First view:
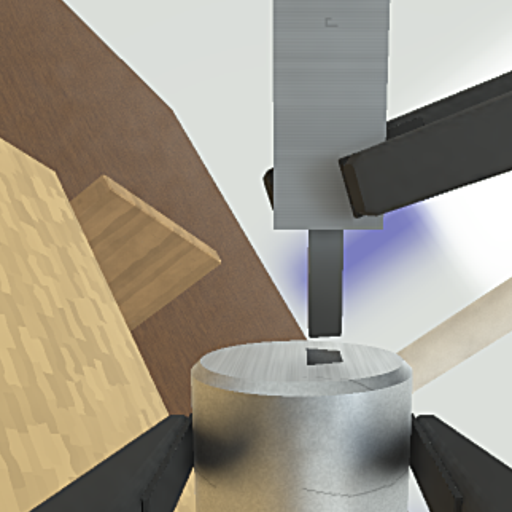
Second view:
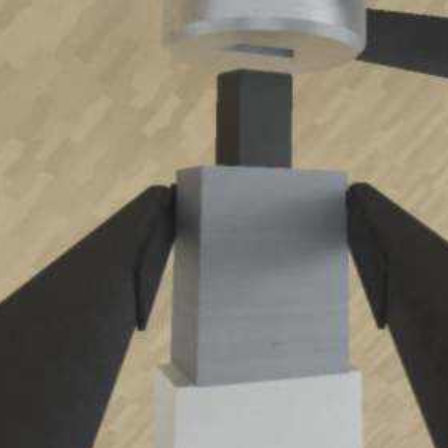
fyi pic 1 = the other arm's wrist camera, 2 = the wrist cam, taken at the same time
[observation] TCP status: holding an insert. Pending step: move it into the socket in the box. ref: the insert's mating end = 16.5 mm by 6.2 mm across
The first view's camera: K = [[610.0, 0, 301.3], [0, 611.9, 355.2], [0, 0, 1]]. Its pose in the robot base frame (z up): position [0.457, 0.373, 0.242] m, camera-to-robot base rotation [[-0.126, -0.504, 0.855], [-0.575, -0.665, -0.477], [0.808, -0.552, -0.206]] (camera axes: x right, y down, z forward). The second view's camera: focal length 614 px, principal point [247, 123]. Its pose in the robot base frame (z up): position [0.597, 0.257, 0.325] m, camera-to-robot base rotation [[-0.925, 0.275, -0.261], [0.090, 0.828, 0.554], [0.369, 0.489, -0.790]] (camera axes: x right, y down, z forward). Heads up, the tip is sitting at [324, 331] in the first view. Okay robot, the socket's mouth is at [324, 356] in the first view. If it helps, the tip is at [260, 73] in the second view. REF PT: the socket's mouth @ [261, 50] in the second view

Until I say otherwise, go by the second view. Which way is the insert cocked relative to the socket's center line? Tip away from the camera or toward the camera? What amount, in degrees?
away, 0.1°
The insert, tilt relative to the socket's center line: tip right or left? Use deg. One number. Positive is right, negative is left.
-0.3
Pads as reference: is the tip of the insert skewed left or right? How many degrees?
right, 1.5°
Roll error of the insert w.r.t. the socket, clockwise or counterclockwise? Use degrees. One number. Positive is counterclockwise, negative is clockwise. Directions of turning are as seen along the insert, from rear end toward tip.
0.0
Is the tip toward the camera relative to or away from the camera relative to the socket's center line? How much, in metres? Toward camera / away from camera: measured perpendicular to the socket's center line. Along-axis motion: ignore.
0.000 m
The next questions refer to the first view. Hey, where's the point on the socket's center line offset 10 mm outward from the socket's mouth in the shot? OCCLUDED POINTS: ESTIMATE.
[324, 305]
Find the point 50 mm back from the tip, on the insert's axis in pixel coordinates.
[327, 53]
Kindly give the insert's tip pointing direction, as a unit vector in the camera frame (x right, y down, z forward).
[0.00, 0.98, 0.20]
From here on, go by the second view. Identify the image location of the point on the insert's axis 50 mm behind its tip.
[257, 332]
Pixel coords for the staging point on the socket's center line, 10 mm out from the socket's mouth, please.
[260, 99]
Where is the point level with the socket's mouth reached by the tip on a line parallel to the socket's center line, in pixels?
[261, 50]
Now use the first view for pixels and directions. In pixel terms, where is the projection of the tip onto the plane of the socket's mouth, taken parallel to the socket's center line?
[323, 356]
